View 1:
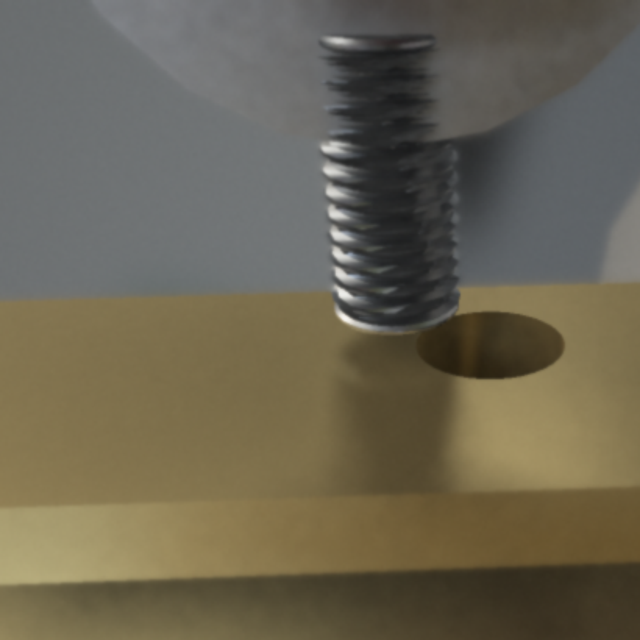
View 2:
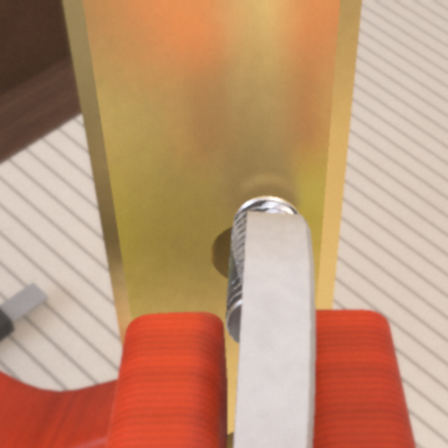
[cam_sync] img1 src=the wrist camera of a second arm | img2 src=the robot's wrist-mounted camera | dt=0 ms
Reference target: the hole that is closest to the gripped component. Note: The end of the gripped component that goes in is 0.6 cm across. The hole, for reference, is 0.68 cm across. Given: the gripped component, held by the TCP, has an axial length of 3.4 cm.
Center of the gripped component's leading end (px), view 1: (397,308)
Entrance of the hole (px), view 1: (490,343)
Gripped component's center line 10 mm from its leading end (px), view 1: (385,89)
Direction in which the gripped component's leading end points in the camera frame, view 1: [0.01, 0.86, 0.52]
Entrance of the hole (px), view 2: (248,254)
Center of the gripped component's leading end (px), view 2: (267,223)
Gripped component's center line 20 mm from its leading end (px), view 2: (264,407)
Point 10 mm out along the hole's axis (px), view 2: (249,332)
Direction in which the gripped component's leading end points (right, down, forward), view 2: [0.01, -0.66, 0.75]
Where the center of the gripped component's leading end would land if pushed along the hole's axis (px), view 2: (267,215)
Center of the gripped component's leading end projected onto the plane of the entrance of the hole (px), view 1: (398,330)

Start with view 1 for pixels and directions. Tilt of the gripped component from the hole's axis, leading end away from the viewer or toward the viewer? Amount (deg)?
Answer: Away, 2°

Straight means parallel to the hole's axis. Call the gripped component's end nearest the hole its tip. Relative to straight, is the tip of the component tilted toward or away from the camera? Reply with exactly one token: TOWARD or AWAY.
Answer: AWAY

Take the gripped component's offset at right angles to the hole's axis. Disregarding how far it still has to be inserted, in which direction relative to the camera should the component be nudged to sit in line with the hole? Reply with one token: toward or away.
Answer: toward

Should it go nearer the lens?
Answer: Yes
